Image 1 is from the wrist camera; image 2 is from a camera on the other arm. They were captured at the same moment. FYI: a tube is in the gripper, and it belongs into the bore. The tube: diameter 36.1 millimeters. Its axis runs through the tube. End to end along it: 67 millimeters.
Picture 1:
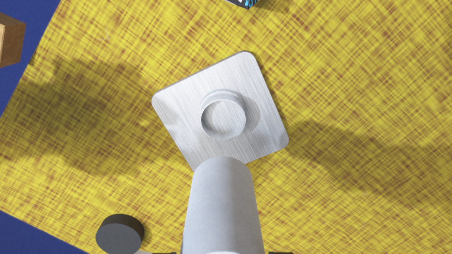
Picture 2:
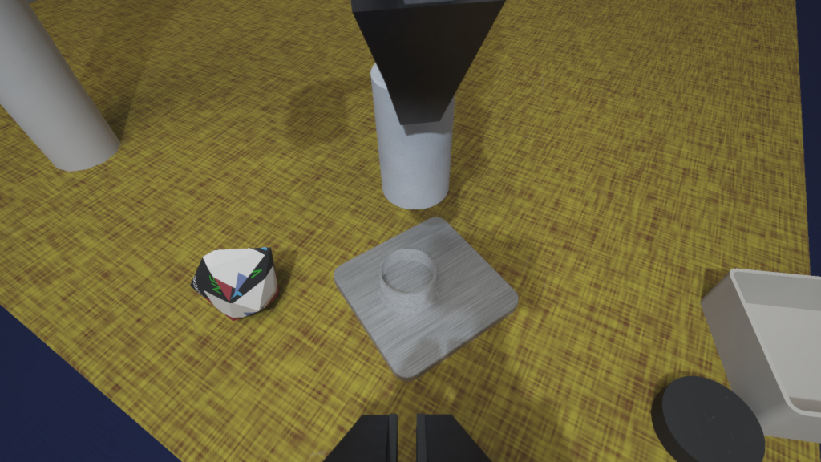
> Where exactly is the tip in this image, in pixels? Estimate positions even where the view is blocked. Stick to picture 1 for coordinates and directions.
(222, 182)

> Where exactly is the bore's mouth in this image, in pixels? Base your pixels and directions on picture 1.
(222, 120)

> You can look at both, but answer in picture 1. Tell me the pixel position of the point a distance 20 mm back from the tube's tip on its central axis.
(222, 204)

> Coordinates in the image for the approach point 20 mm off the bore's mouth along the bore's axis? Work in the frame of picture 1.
(222, 130)

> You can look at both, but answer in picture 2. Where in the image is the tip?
(415, 185)

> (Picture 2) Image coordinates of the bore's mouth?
(407, 269)

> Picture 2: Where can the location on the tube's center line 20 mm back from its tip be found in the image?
(415, 156)

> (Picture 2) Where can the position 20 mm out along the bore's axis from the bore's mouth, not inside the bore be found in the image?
(406, 252)

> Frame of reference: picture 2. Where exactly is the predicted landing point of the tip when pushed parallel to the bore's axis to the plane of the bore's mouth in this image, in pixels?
(417, 268)

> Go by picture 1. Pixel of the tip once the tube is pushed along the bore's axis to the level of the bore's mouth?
(222, 127)

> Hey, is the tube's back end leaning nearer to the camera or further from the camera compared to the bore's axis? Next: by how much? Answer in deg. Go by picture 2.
0°

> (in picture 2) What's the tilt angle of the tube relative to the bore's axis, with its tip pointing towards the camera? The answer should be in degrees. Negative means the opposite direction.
0
